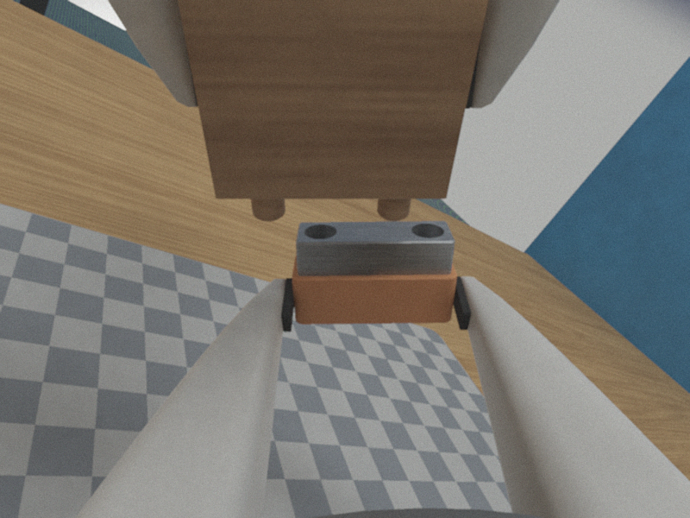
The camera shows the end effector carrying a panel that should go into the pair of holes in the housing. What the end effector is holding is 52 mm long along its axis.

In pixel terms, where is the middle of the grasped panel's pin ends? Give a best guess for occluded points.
[331, 213]
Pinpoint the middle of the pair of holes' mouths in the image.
[374, 231]
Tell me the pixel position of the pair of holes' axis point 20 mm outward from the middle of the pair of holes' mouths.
[376, 154]
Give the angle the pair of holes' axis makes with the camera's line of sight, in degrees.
63.3
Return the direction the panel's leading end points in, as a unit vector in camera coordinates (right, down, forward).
[-0.03, 0.74, 0.67]
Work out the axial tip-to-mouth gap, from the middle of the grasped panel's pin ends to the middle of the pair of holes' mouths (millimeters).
10.6
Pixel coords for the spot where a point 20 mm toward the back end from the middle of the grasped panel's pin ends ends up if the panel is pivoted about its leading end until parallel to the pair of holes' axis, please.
[329, 121]
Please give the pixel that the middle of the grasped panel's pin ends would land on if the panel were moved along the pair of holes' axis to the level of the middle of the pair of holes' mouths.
[332, 254]
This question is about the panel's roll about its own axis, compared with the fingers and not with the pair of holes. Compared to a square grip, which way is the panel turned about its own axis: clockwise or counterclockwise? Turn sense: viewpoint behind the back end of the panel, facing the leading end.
counterclockwise
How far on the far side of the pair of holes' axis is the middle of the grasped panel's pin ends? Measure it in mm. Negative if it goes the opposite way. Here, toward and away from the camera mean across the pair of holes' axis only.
-12.2
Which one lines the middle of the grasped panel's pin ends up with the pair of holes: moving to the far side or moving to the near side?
far side
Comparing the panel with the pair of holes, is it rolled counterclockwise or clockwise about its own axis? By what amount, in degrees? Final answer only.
2.1° counterclockwise
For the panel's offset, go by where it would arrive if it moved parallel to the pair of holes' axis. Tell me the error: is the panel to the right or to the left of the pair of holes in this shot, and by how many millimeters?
To the left, 10.1 millimeters
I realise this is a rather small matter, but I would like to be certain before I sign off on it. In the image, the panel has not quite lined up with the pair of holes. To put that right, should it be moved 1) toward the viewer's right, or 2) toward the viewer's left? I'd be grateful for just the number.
1
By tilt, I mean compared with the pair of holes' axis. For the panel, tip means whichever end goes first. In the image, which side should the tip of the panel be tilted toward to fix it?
Right
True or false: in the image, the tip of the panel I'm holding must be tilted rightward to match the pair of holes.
True
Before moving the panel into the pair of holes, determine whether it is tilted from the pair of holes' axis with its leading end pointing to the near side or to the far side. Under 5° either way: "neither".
far side
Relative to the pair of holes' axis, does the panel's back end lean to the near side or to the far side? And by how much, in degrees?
12.3° to the near side
